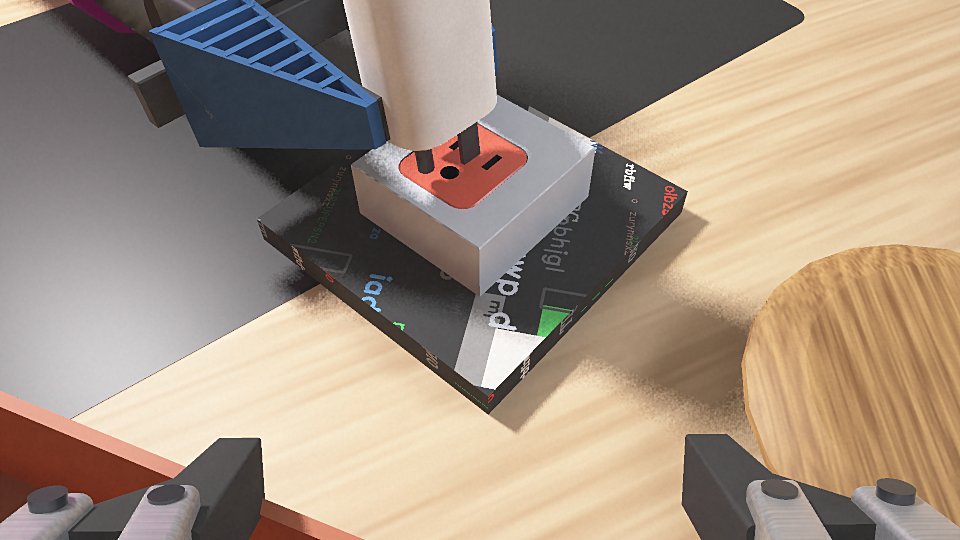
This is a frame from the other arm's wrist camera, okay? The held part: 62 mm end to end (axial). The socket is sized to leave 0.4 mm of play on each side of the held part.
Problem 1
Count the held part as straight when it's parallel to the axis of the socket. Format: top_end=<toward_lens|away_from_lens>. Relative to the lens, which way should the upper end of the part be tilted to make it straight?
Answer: top_end=toward_lens

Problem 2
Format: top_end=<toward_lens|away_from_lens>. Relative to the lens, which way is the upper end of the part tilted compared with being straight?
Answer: top_end=away_from_lens

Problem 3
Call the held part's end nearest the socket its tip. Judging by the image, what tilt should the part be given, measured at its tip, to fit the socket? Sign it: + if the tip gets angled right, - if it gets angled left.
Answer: -4°

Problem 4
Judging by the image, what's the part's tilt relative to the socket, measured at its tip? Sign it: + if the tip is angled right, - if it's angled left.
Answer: 4°

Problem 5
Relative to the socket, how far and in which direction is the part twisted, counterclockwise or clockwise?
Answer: It's twisted 4° clockwise.

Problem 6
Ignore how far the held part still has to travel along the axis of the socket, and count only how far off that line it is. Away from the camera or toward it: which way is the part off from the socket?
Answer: toward

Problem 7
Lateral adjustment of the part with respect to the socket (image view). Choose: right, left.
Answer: Right
